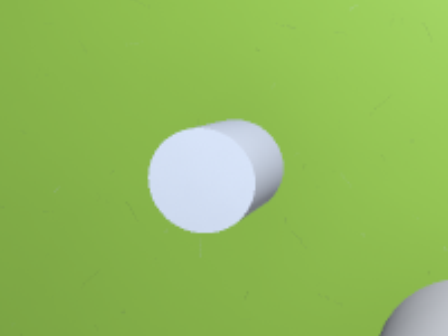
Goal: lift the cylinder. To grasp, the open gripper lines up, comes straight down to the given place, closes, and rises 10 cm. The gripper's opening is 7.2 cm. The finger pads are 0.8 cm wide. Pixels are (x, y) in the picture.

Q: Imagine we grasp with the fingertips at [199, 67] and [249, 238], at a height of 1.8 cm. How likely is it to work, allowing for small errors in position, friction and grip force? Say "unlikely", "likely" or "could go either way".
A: likely
